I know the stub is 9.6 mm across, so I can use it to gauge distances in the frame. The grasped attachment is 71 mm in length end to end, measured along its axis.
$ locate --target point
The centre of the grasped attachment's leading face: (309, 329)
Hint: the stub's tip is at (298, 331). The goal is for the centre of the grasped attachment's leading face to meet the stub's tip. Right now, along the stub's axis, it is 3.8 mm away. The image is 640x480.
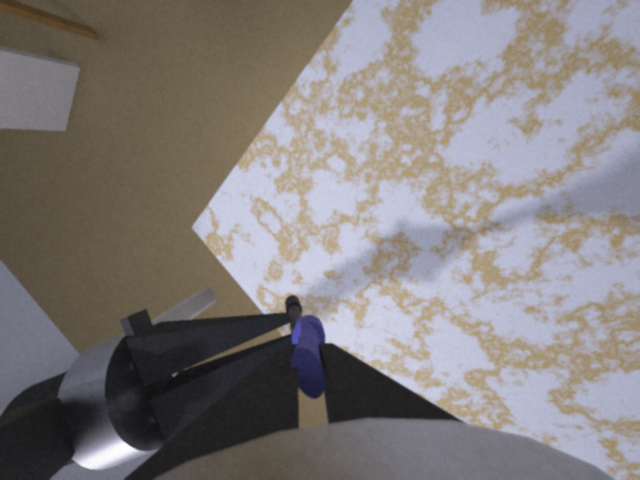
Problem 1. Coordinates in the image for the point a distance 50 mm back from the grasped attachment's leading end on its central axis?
(308, 354)

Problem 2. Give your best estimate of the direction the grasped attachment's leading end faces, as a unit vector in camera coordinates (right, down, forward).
[-0.04, 0.14, 0.99]

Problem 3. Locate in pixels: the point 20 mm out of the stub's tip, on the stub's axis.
(301, 342)

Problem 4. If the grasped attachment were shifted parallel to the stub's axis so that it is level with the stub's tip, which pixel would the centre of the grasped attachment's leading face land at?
(308, 327)

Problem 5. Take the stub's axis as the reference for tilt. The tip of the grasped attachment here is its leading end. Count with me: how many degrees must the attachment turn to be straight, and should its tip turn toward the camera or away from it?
6 degrees, toward the camera.

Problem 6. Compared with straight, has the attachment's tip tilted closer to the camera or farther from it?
Farther from the camera.

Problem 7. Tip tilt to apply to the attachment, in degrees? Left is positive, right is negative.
+5°

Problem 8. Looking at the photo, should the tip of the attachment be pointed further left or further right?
It should be pointed further left.

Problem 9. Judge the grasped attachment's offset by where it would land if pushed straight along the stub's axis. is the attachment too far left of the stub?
no

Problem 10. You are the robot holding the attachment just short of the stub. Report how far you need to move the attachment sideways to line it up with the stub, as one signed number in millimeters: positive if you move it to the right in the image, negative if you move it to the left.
-6.3 mm
